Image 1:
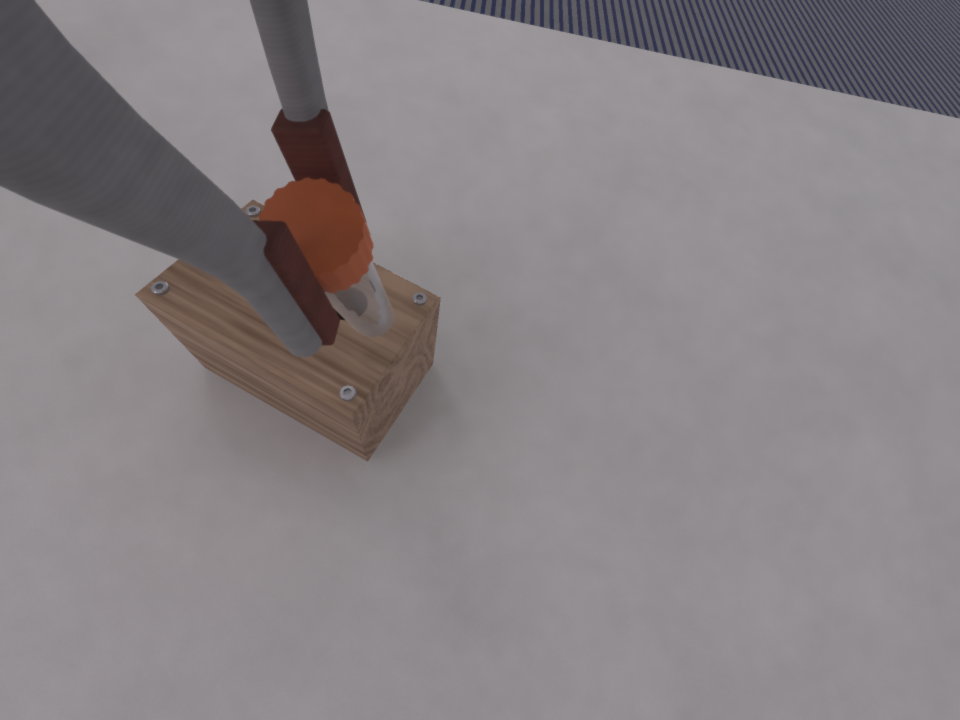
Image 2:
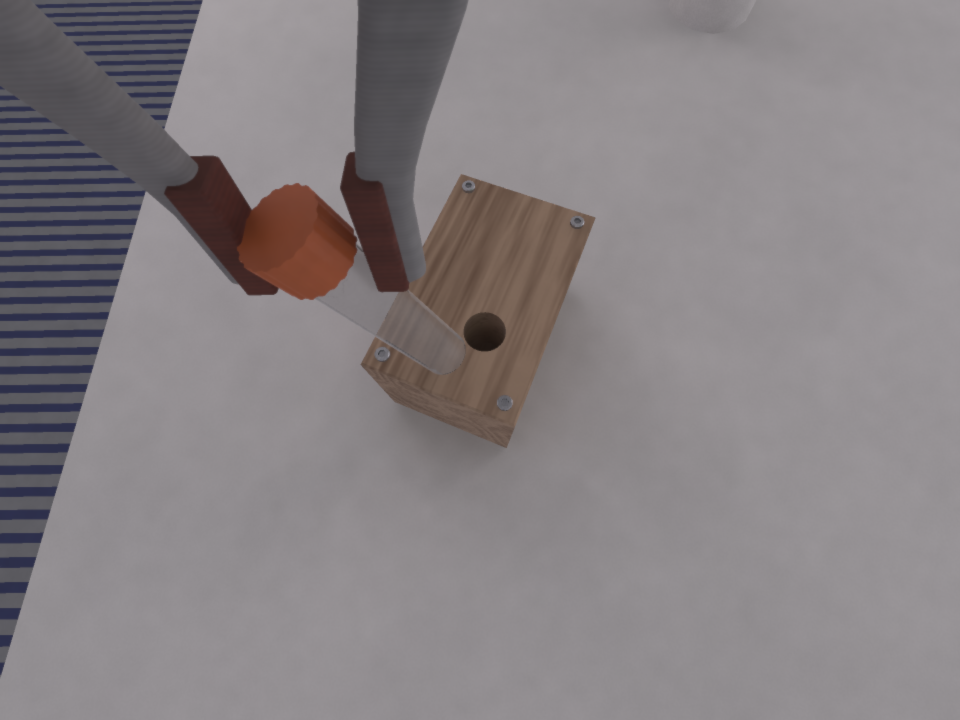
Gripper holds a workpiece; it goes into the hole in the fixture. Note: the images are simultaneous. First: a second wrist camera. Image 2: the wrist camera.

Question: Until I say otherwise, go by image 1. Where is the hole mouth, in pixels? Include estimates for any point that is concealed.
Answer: (346, 303)

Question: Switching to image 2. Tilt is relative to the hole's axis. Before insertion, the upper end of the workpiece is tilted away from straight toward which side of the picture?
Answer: Left

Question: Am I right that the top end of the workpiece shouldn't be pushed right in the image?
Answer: No

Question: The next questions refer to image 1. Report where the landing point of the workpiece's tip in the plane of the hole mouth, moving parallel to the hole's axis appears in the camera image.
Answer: (375, 336)

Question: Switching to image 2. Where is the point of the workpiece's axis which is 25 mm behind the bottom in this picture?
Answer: (400, 319)

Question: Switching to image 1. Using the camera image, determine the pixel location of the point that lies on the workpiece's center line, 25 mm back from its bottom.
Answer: (357, 293)

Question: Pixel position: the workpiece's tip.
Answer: (372, 316)

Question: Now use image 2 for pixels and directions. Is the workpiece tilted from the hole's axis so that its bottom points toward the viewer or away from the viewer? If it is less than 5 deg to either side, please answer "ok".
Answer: ok

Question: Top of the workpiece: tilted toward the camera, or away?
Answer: Away

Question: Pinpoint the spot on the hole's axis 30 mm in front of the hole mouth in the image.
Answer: (484, 286)

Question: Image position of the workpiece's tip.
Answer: (446, 354)

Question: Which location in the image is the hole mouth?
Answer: (484, 331)

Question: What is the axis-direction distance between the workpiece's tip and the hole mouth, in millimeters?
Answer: 11.6

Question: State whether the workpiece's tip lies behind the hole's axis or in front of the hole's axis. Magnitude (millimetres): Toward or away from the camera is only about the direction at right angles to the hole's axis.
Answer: 10.4 mm in front

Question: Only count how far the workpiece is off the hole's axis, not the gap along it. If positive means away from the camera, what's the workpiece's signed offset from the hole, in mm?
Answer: -10.4 mm

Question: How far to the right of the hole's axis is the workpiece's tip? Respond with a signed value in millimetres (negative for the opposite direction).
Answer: -12.5

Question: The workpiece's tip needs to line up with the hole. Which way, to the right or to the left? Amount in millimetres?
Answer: 12.5 mm right

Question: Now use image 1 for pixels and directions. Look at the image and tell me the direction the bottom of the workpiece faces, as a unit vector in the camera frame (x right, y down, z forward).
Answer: [-0.10, 0.13, 0.99]

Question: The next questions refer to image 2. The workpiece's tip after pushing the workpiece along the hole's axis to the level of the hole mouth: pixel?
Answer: (449, 366)

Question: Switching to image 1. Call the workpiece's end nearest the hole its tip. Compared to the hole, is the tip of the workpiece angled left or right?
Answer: Right.
